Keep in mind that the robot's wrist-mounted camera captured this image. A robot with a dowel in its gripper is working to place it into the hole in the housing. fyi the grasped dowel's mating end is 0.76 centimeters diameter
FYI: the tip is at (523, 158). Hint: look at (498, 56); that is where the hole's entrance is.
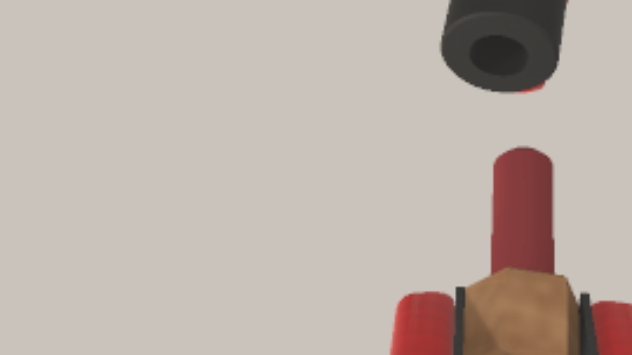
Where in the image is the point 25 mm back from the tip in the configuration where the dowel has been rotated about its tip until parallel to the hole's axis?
(497, 331)

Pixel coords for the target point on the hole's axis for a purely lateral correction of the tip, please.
(486, 125)

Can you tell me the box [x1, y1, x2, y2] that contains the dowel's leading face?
[503, 146, 543, 170]

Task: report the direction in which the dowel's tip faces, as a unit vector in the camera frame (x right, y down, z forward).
[0.06, -0.84, 0.54]

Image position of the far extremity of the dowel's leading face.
(521, 170)

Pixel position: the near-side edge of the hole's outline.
(501, 35)

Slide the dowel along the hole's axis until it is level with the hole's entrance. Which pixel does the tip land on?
(533, 89)

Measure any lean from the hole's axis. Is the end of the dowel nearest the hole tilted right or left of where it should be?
left

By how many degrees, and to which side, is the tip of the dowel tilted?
6° to the left

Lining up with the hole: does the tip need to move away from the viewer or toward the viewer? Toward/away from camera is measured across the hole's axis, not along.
Toward

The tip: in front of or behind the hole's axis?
Behind
